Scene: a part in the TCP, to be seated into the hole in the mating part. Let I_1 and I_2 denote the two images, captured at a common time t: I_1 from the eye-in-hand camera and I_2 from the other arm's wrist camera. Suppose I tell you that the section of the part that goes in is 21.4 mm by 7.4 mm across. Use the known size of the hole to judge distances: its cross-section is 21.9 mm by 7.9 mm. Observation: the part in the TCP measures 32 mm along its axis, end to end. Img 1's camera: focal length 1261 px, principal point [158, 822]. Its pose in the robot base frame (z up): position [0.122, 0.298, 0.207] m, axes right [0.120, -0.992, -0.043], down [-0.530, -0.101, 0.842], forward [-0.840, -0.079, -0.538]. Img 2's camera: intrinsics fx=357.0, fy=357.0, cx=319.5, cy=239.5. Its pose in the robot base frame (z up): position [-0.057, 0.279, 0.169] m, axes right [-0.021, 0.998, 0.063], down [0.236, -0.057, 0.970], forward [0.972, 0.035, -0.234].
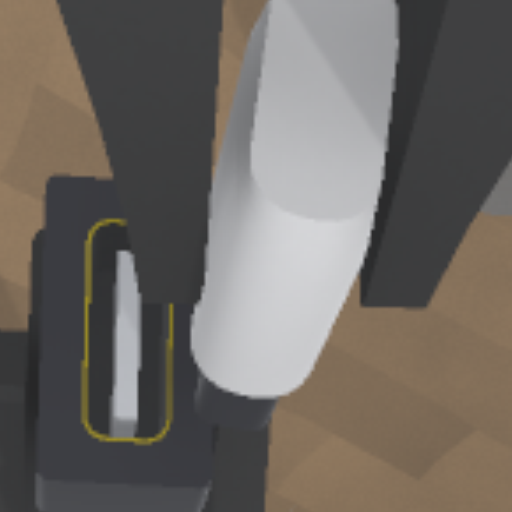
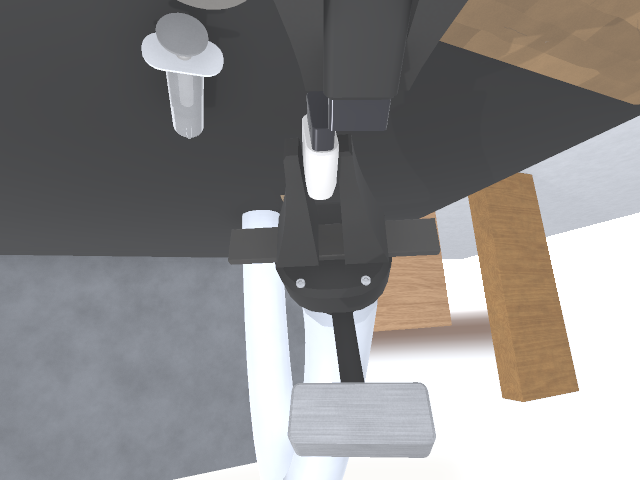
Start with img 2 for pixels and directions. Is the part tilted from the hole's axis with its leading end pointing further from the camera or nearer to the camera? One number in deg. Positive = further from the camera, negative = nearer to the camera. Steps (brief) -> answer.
Leading end at [320, 108]
30 mm back along its center line: [318, 177]
If it were straight, that would be at [321, 179]
The difference has a component of 2.7 px further from the camera
At about 1.67 px/mm, that's 2.7 / 1.67 = 1.6 mm
Its tail end leans asin(1.6 / 30) = 3° that way, so its leading end points nearer to the camera
Answer: -3

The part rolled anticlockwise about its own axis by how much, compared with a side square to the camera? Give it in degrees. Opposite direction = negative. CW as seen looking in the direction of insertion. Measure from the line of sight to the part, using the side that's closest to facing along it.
-7

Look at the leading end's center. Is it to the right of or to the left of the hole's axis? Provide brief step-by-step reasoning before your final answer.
Leading end at [320, 108], hole at [354, 103]
Gap along the axis ≈ 1.9 mm
Pushed straight in, it lands at [320, 103]
Its miss has a component of 34.4 px to the left
Scale that way ≈ 3.1 px/mm
Offset = 34.4 / 3.1 = 11.1 mm
Answer: left

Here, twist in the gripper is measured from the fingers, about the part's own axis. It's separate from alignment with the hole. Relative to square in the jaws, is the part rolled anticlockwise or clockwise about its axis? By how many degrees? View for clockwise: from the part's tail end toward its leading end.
7° clockwise

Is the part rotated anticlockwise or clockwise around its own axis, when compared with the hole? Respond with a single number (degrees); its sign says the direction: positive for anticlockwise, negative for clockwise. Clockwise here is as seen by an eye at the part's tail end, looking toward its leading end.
-7

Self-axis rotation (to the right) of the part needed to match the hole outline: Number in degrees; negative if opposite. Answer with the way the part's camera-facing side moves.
-7

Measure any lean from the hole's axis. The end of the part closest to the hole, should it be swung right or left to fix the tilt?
It should be swung left.

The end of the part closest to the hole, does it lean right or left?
It leans right.

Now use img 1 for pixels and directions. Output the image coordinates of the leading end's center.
[243, 327]

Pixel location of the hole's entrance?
[128, 330]

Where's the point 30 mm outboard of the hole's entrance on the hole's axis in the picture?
[154, 135]

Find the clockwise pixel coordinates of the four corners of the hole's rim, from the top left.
[91, 221], [170, 227], [166, 440], [85, 435]

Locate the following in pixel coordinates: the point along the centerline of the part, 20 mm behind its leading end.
[289, 195]

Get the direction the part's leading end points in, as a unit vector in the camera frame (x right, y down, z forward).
[-0.12, 0.15, 0.98]

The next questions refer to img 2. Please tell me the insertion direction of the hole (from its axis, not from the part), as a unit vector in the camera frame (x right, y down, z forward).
[-0.01, -0.64, -0.76]

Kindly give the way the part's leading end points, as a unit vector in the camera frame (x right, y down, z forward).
[0.02, -0.60, -0.80]

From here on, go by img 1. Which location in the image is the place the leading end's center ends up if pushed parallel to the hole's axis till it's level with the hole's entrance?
[240, 336]
